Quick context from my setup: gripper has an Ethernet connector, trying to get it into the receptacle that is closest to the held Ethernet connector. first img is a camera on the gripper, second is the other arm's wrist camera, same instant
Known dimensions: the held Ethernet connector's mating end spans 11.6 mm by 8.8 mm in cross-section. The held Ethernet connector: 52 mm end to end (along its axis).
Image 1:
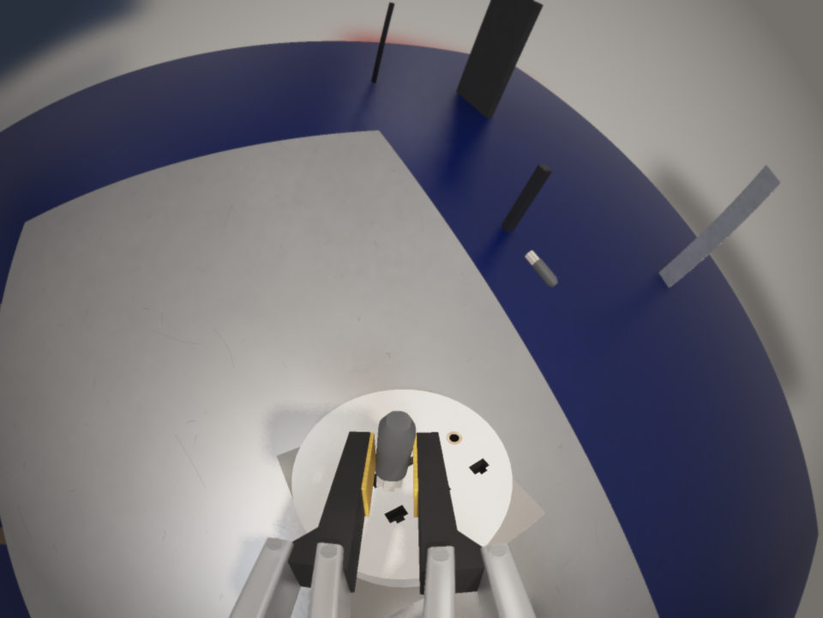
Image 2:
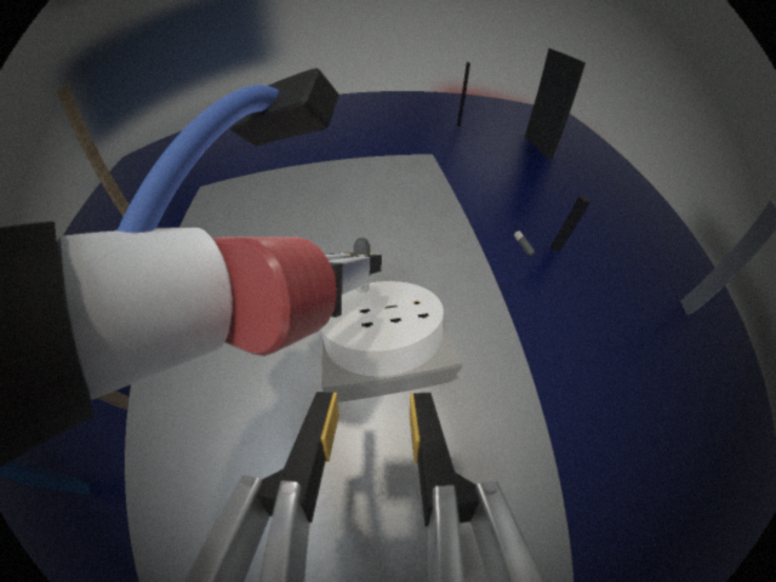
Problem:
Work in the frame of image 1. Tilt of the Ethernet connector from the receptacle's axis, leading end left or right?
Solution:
Left
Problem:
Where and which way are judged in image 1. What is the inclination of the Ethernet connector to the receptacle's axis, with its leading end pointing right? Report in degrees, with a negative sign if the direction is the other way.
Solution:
-7
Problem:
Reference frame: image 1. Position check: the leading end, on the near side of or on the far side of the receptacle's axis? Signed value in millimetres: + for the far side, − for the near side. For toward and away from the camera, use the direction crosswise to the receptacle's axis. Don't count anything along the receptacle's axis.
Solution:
+3
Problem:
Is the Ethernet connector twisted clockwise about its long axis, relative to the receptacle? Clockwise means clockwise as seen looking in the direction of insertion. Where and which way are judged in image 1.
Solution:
Yes
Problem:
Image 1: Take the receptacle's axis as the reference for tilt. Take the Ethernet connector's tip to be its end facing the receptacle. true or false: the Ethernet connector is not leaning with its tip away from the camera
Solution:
false
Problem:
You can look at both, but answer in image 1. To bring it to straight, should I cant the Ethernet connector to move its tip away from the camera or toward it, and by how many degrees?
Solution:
Tip toward the camera, 2°
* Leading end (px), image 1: x=388, y=481
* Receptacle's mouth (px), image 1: x=396, y=513
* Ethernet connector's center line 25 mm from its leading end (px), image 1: x=392, y=456
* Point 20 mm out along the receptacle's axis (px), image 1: x=394, y=500
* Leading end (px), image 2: x=362, y=289
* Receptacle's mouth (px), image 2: x=367, y=324
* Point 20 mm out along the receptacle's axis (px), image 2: x=365, y=307
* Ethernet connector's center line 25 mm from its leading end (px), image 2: x=361, y=266
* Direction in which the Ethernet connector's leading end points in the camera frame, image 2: [-0.04, 0.84, 0.54]
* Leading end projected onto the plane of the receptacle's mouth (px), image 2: x=366, y=322
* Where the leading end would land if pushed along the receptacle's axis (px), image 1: x=392, y=509
